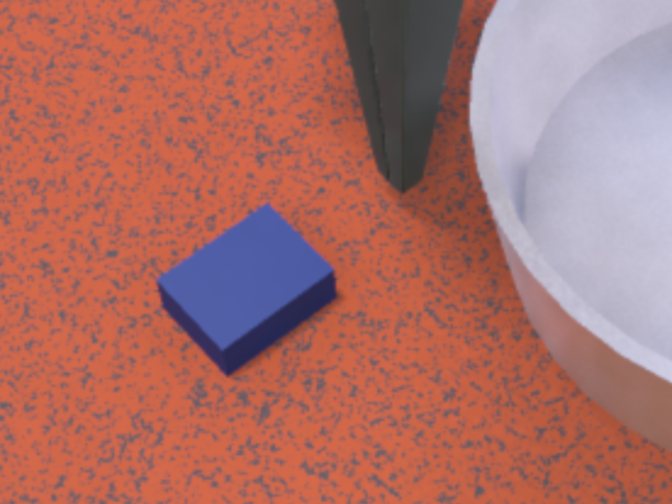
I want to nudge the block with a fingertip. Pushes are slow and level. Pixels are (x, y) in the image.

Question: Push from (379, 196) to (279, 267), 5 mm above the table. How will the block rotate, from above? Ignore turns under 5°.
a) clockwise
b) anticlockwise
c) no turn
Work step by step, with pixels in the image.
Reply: In the image, it goes mostly left.
The center of mass is at (247, 288).
The push's line passes through the center of mass.
Pushing left, through the center of mass, slides it with almost no turn.
Answer: c
